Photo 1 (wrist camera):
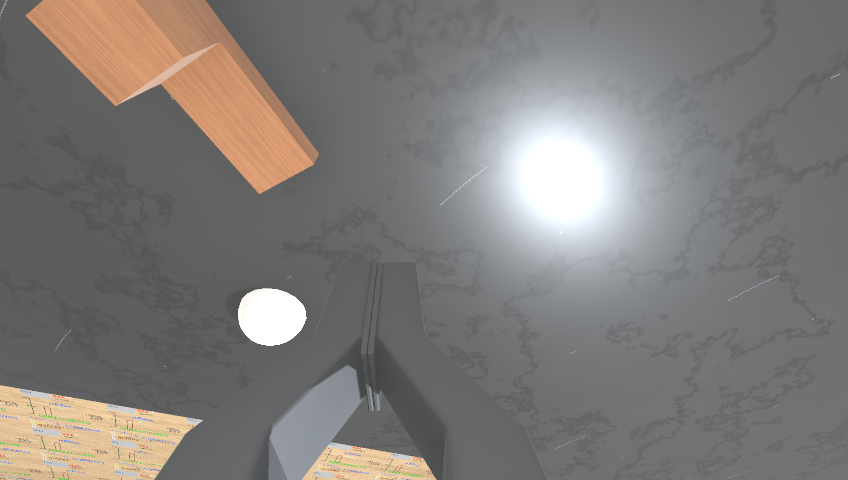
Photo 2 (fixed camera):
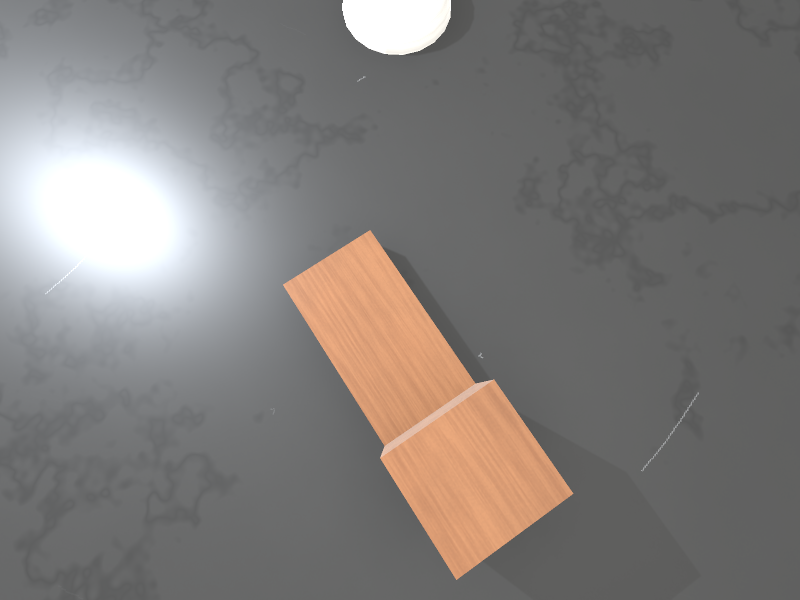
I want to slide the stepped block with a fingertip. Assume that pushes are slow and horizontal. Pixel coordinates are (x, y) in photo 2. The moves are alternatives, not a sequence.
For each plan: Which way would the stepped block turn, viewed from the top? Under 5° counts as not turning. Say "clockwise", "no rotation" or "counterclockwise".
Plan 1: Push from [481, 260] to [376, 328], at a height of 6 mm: counterclockwise
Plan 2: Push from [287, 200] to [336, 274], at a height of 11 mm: no rotation
